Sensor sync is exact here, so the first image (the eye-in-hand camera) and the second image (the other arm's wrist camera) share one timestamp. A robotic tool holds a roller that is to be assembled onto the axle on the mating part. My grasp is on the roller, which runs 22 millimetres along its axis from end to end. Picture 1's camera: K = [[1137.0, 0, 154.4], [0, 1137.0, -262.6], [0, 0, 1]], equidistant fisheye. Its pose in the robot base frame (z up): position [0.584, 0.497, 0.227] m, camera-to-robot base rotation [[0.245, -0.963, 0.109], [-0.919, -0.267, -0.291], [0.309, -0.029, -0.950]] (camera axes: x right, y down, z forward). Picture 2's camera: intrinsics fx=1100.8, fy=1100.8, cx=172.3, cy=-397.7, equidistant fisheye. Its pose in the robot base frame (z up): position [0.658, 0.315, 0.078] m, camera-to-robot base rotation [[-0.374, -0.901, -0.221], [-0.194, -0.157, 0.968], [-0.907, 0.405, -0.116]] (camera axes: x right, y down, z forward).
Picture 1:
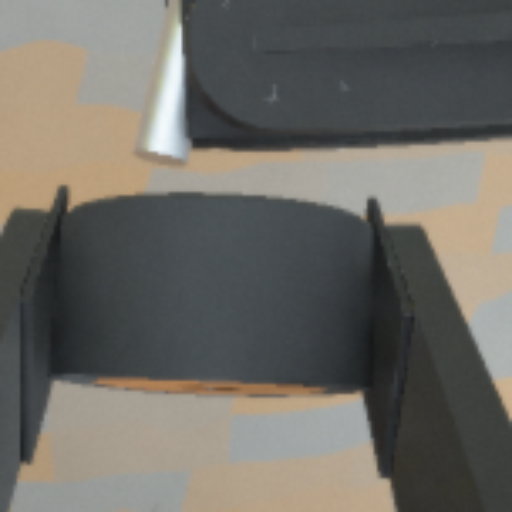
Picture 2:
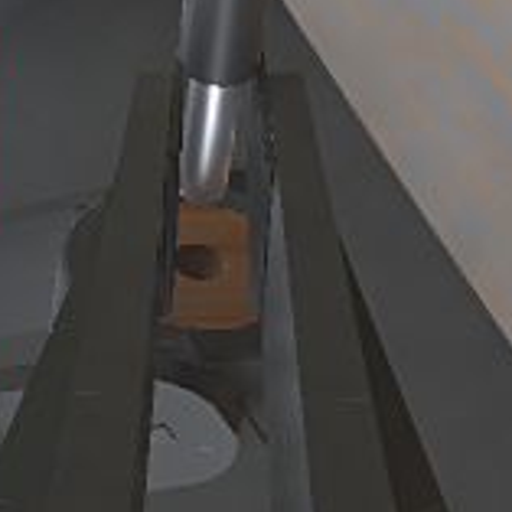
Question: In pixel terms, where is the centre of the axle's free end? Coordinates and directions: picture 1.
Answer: [160, 158]

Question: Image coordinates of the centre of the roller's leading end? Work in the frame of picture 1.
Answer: [217, 225]

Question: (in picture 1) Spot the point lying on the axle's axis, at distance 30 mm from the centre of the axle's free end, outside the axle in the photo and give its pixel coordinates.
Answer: [106, 381]

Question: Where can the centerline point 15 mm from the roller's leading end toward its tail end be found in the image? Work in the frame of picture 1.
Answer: [211, 337]

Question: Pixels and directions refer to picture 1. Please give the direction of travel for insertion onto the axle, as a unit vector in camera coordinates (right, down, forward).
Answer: [0.22, -0.81, 0.54]

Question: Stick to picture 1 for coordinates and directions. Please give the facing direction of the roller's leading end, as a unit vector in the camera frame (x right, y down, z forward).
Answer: [0.06, -0.81, 0.58]

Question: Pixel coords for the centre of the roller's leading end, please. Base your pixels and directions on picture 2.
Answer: [199, 261]

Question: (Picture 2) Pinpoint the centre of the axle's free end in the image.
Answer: [201, 186]

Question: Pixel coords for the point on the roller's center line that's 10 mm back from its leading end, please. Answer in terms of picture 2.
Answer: [188, 307]

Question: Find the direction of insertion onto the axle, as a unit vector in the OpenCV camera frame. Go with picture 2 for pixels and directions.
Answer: [0.08, -0.96, -0.29]

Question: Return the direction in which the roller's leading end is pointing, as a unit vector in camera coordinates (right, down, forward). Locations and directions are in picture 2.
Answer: [0.14, -0.98, -0.14]

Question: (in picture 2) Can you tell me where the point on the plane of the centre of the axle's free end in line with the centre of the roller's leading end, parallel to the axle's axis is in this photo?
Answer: [203, 232]

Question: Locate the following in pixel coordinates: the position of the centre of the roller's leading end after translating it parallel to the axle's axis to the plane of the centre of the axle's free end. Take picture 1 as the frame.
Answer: [227, 175]

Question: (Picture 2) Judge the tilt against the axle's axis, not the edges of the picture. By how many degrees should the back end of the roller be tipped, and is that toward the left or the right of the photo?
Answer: 3.0°, toward the right.

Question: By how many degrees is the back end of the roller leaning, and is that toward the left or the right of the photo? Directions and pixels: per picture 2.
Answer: 3.0°, toward the left.

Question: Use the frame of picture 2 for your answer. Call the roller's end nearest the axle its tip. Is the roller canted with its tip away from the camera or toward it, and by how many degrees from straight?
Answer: Tip away from the camera, 8.8°

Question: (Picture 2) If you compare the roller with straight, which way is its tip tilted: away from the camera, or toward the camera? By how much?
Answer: Away from the camera, 8.8 degrees

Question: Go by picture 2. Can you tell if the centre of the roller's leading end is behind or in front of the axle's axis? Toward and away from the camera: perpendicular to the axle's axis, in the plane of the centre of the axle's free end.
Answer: in front

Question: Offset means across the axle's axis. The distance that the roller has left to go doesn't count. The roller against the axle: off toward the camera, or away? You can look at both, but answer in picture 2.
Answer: toward the camera
